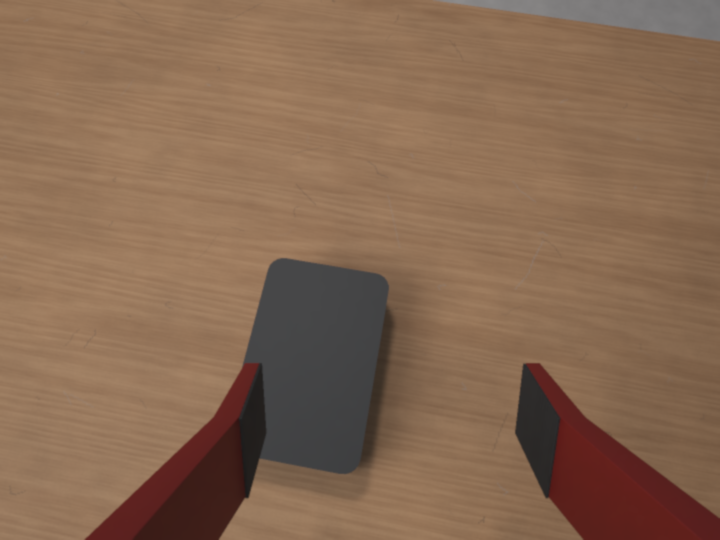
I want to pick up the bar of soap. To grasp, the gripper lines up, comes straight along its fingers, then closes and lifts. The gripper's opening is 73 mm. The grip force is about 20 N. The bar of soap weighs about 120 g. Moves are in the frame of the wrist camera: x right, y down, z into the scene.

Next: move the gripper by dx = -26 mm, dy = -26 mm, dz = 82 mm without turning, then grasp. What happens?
The fingers miss it, and close on air.
